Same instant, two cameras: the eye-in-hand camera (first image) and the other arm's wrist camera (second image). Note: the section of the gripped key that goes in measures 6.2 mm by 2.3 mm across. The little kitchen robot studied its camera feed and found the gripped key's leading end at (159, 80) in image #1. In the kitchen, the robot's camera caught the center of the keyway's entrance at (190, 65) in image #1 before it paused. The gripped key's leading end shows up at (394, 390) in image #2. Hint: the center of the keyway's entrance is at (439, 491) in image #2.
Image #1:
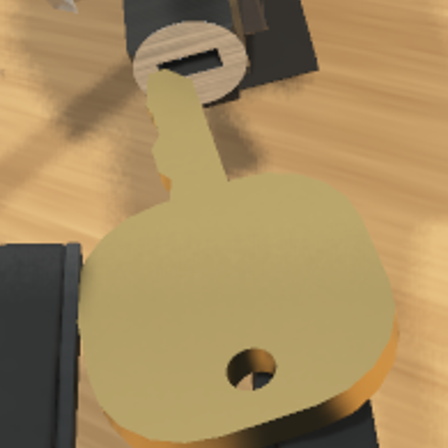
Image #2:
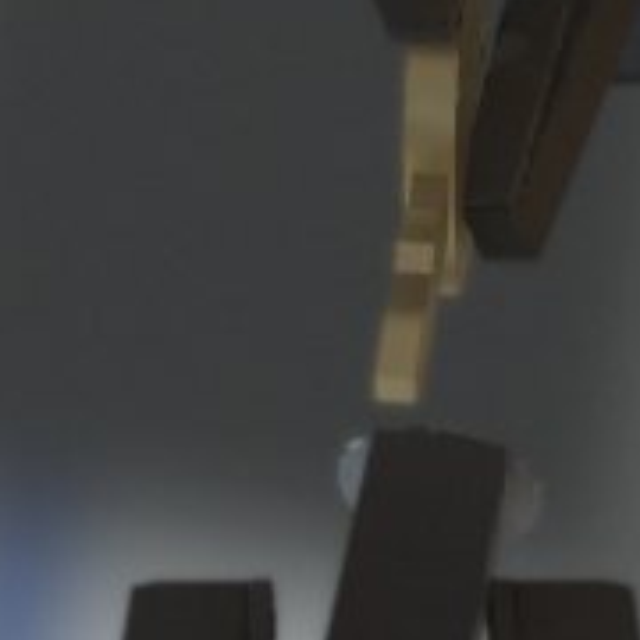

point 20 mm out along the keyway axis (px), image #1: (208, 206)
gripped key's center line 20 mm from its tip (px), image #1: (202, 215)
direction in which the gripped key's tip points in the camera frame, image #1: [-0.20, -0.71, 0.67]
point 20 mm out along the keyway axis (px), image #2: (489, 248)
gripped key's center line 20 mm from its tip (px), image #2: (432, 192)
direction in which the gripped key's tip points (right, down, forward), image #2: [-0.13, 0.76, -0.64]
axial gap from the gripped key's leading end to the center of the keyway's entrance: 0.49 cm
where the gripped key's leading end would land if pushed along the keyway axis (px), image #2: (379, 455)
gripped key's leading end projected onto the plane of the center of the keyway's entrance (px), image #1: (156, 48)
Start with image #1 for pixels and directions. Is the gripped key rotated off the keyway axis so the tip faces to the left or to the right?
left
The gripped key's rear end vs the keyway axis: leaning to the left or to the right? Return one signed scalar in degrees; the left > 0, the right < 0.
-8
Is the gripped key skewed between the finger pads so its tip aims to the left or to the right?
left
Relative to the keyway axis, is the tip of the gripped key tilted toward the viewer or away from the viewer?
away
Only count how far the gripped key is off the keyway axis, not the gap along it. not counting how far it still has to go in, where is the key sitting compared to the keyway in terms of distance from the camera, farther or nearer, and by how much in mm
nearer, 3.0 mm
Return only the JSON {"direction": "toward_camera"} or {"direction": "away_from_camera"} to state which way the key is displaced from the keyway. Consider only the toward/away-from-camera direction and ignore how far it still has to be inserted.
{"direction": "toward_camera"}
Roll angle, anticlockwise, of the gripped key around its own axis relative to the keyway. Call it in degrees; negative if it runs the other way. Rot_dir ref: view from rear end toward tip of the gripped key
-3
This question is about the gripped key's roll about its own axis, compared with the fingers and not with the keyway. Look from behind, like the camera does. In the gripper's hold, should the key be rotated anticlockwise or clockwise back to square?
It should be rotated clockwise by 15 degrees.
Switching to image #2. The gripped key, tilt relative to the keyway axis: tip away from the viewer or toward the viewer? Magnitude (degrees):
9° toward
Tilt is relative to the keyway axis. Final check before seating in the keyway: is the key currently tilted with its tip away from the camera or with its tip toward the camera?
It is tilted with its tip 9° toward the camera.
